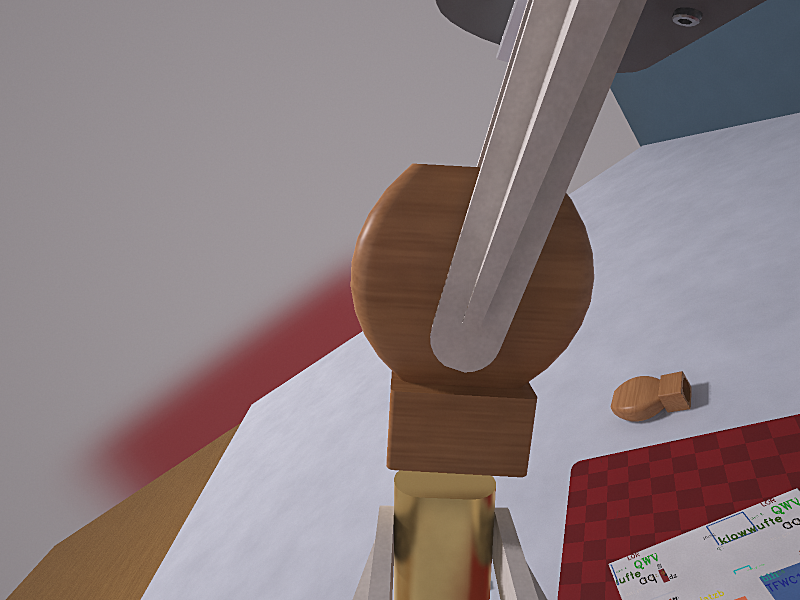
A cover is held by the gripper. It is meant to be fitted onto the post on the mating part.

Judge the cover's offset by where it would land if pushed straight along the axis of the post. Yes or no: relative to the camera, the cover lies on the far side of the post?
No

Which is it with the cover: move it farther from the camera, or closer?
Move it farther from the camera, 1.6 mm.

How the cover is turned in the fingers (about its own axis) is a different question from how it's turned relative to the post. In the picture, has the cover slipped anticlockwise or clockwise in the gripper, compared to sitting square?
anticlockwise

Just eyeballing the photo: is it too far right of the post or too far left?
It's too far right.

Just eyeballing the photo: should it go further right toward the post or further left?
It should go further left.

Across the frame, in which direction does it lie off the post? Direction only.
right

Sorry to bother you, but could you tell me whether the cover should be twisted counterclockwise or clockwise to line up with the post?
Clockwise

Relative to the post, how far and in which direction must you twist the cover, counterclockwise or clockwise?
Twist it 3° clockwise.

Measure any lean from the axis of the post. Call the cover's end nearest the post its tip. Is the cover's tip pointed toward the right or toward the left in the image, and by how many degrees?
Toward the left, 3°
